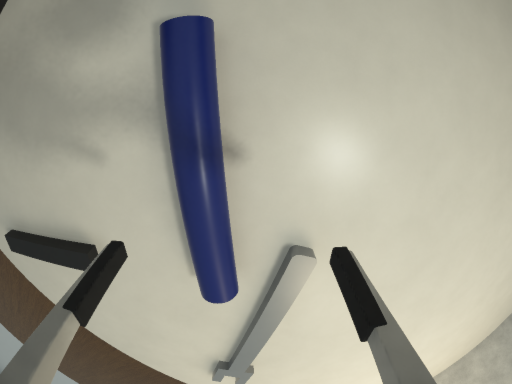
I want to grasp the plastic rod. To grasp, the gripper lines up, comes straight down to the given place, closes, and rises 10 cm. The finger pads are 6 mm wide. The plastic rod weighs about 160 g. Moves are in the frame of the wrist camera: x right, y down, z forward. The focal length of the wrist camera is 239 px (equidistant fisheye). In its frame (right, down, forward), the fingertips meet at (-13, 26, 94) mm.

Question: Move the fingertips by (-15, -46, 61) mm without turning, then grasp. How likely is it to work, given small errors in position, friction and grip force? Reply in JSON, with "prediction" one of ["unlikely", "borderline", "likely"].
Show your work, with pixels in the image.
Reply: Open fingertips: (150, 162) and (280, 163)
Their height above the table: 14 mm
Way in: clear.
The fingers overlap it by 19 mm from their tips.
Width at the pads: 33 mm
Once gripped, the pads press on it head-on.
Weight: about 160 g
Center of mass: (200, 179), 11 mm horizontally from the middle of where it's gripped
The pads can hold that.
Answer: {"prediction": "likely"}
